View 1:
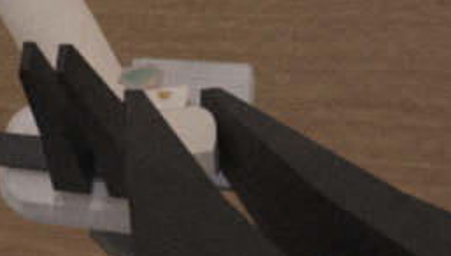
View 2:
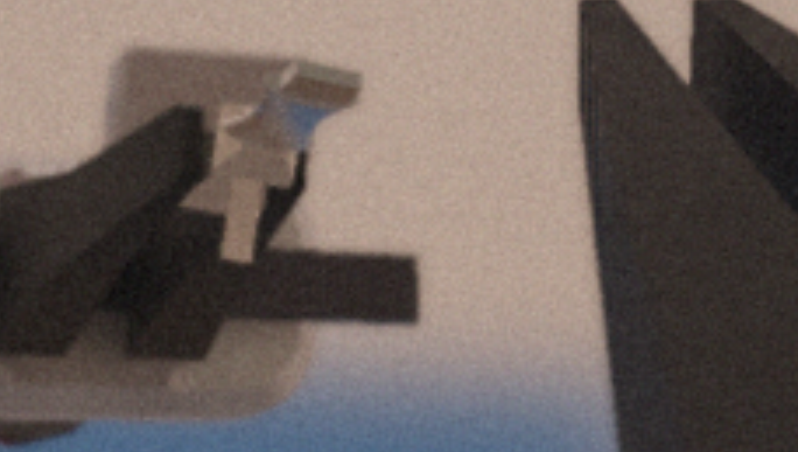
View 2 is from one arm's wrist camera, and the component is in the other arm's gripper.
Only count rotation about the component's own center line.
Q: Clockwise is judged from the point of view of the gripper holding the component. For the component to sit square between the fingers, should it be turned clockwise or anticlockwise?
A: clockwise

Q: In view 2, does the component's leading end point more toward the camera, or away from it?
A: toward

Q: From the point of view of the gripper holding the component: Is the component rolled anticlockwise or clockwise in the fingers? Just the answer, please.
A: anticlockwise
